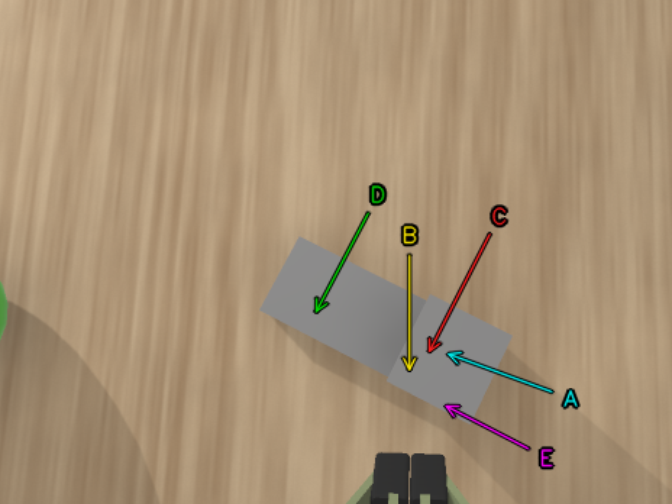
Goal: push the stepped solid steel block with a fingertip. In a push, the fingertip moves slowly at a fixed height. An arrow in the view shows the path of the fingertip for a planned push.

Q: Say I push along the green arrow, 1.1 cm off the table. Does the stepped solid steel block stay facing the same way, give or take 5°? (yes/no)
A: no
